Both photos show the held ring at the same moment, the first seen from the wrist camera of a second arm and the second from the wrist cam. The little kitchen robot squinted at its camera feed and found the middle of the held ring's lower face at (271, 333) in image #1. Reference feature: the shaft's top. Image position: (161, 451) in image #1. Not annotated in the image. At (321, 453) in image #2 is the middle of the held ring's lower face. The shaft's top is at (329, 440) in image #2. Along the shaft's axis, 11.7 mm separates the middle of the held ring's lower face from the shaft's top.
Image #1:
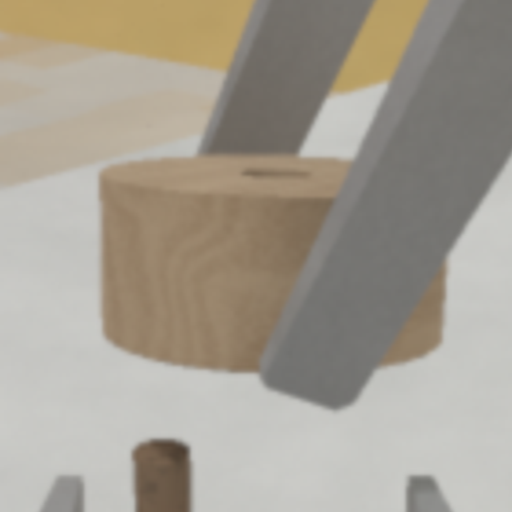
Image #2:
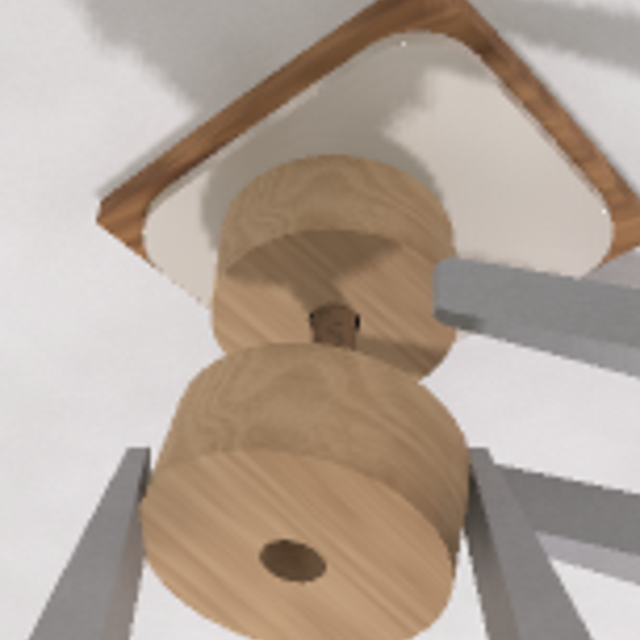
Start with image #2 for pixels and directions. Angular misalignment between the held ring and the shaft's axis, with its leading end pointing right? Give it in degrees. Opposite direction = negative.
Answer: 9.1

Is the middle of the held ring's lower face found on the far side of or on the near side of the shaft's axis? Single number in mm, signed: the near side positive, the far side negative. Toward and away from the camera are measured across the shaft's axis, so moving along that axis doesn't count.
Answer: 12.2

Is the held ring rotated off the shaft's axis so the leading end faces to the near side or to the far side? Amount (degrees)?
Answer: Far side, 3.8°

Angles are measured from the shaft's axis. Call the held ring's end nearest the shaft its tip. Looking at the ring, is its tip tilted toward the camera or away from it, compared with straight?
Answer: away
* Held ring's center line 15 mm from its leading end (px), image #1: (276, 184)
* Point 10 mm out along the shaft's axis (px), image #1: (157, 363)
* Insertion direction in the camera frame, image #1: [0.01, 0.86, 0.50]
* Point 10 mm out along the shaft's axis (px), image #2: (326, 503)
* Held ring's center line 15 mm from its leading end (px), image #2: (294, 554)
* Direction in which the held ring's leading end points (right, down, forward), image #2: [0.21, -0.74, 0.63]
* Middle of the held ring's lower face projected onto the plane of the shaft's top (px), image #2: (325, 377)
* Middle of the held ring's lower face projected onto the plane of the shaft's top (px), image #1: (271, 435)

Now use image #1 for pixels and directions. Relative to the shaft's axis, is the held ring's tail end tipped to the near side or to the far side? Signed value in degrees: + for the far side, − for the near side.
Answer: 9.7
